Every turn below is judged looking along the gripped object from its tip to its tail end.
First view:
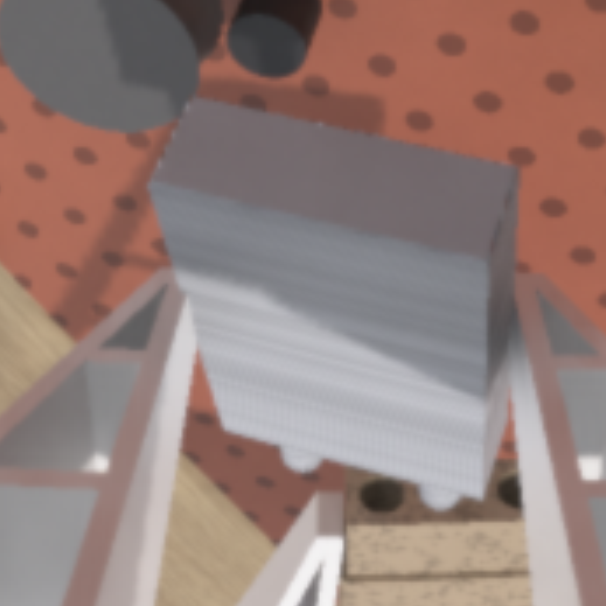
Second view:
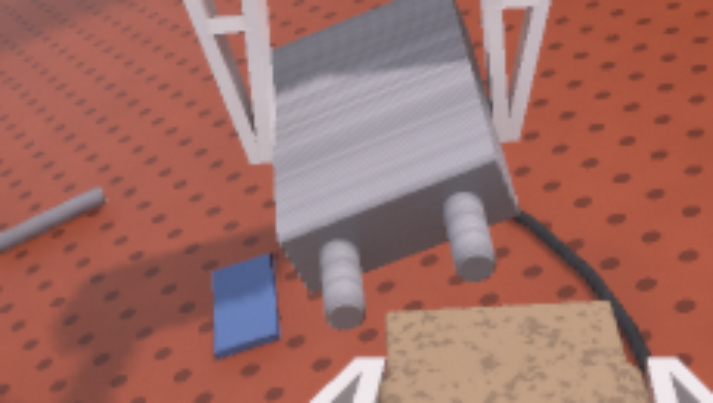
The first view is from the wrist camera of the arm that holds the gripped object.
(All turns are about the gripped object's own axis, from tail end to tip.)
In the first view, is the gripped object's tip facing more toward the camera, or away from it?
away
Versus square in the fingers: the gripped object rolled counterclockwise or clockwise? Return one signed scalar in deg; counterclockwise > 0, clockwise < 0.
17
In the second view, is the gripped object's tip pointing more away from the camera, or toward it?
toward
